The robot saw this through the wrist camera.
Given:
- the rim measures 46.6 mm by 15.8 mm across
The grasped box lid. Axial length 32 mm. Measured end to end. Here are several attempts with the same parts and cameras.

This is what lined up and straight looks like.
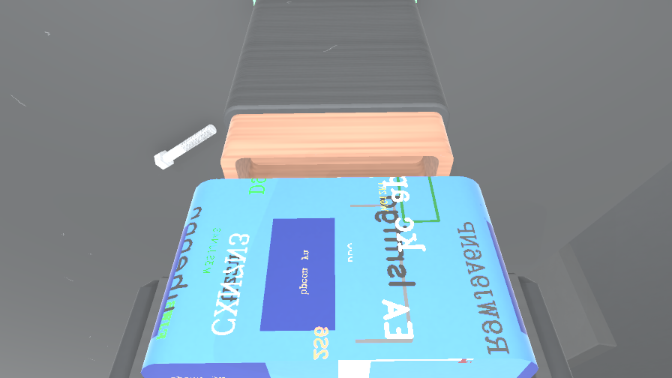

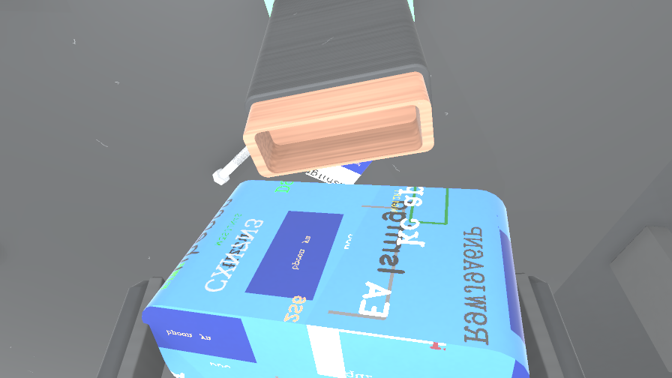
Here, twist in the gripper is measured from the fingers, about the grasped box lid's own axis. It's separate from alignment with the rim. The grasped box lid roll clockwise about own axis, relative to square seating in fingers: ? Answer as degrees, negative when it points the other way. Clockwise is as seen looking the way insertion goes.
-6
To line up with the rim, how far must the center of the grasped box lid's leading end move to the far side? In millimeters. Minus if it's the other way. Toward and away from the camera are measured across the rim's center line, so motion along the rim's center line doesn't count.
1
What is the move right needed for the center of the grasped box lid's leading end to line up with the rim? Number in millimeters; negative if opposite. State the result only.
-5
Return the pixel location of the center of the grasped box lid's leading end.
(361, 228)

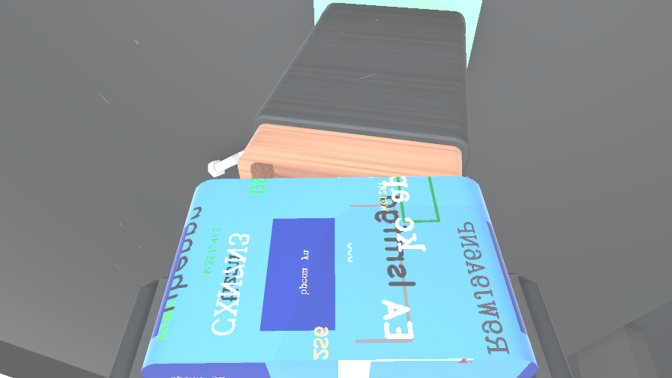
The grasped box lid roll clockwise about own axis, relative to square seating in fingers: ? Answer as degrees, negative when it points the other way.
0
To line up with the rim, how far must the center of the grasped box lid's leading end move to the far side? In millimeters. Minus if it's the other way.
3
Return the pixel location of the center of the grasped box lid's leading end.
(337, 215)

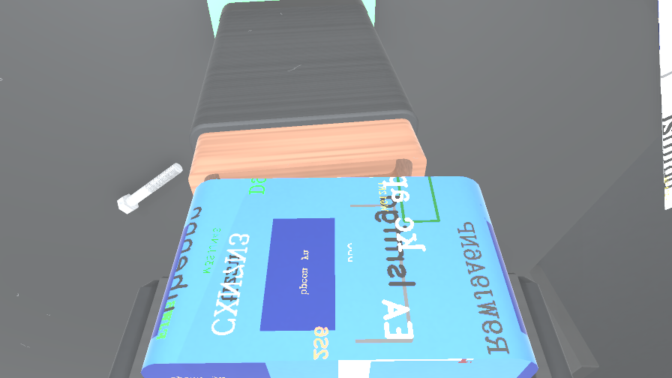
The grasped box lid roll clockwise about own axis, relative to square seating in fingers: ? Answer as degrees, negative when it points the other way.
0
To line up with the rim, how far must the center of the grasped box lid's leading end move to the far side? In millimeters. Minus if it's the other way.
-1
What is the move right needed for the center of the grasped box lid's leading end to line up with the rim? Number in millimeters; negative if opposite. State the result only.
-5
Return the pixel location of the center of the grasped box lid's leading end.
(337, 215)

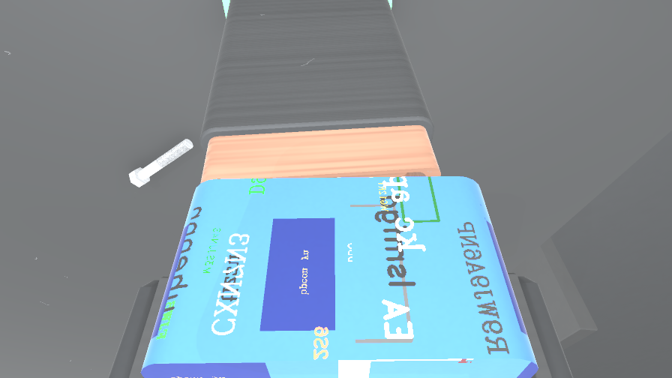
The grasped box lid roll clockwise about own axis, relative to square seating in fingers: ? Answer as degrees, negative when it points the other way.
0
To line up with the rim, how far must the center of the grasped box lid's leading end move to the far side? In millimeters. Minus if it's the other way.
1
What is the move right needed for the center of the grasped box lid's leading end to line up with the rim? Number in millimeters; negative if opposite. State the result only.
-3
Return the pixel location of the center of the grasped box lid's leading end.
(337, 215)

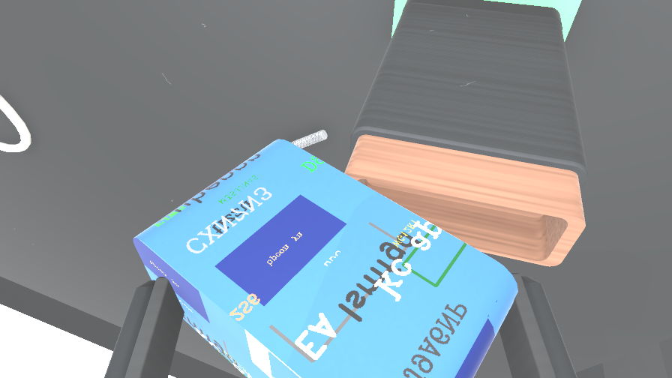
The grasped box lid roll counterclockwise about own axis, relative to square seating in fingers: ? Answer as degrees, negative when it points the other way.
-5
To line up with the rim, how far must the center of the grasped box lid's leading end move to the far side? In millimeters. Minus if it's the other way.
3
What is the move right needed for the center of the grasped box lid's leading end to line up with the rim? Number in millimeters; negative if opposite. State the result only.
14
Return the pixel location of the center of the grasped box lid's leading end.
(373, 232)

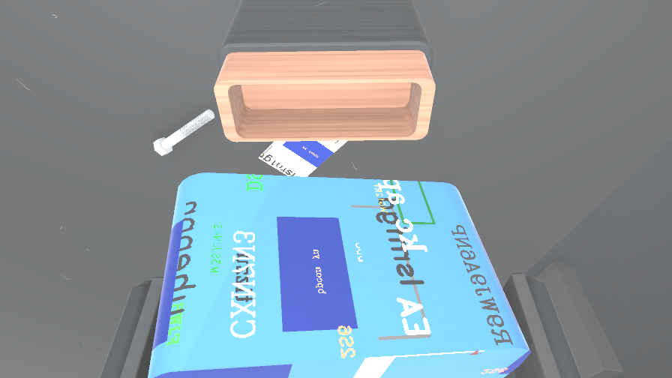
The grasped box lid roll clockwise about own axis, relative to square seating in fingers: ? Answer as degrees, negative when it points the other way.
12
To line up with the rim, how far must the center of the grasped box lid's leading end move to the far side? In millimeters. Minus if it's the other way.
-9
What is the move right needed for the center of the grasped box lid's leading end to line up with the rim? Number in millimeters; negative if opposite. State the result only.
0
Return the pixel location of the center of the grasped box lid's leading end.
(322, 215)

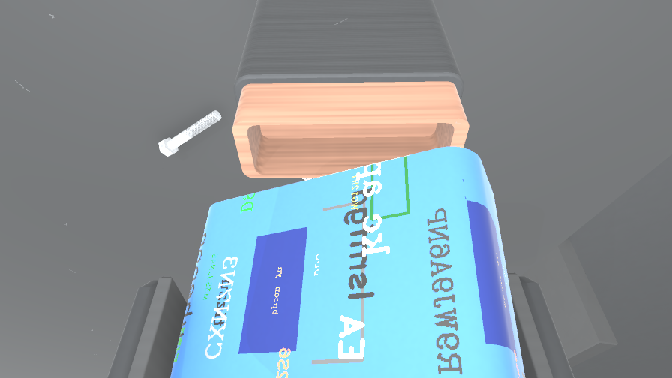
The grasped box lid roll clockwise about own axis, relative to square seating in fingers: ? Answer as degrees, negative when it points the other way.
-27
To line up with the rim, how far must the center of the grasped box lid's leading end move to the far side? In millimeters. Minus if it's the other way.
-2
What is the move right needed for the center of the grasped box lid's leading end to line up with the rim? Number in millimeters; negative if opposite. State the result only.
2
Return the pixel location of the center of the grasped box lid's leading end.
(343, 206)
